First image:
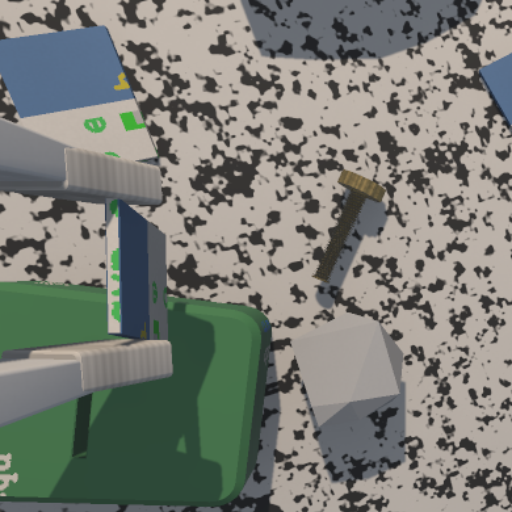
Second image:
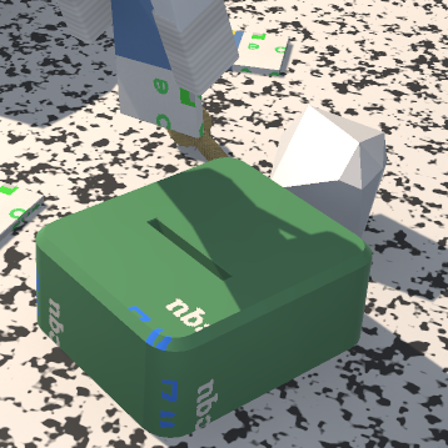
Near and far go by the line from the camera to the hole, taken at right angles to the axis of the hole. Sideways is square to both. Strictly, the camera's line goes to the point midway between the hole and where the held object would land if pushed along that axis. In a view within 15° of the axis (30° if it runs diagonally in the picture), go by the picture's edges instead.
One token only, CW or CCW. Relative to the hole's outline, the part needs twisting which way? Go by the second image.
CW
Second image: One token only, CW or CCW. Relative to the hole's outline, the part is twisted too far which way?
CCW
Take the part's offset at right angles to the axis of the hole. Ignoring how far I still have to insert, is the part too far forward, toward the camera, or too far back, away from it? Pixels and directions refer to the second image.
It's too far back.
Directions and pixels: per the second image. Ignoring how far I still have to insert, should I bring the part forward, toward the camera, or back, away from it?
I should bring it forward.
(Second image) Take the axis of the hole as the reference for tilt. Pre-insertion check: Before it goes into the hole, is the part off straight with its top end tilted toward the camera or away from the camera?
Its top end is tilted 6° away from the camera.
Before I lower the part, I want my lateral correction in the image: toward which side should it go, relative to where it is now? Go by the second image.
The right.
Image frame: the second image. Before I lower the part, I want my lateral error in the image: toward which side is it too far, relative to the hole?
The left.
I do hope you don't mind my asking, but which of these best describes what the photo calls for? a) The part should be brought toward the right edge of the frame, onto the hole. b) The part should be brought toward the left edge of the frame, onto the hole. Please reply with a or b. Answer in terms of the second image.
a
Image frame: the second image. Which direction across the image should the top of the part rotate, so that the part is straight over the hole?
Right
